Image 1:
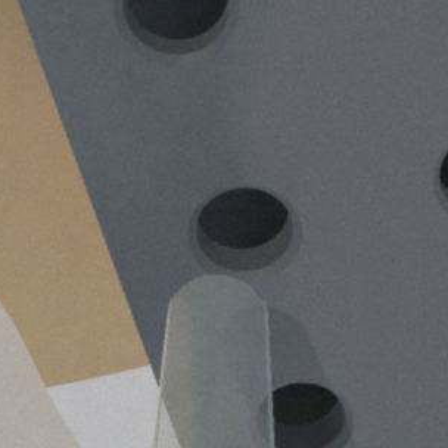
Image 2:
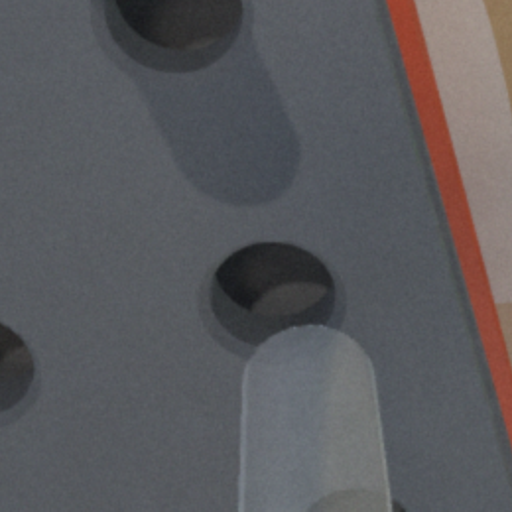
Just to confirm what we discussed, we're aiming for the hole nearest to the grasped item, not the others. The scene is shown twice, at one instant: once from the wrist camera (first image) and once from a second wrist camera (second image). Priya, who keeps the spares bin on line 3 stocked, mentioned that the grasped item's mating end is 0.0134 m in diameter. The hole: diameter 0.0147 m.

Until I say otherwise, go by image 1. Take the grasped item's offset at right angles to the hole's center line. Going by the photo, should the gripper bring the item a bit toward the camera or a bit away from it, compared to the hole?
A bit toward the camera, 1.9 mm.

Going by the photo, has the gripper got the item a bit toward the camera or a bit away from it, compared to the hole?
A bit away from the camera, 1.9 mm.

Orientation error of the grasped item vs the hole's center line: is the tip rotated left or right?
Right

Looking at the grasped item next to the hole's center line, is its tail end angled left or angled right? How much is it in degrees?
Left, 3 deg
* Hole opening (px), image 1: (244, 235)
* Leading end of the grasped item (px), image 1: (217, 311)
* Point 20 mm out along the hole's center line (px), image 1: (253, 324)
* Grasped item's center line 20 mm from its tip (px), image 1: (214, 431)
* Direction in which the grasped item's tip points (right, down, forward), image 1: [0.05, -0.35, 0.93]
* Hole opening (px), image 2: (272, 302)
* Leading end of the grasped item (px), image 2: (308, 375)
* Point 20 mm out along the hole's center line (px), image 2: (263, 431)
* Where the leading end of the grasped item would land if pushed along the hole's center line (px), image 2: (310, 286)
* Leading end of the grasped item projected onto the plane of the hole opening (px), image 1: (215, 247)
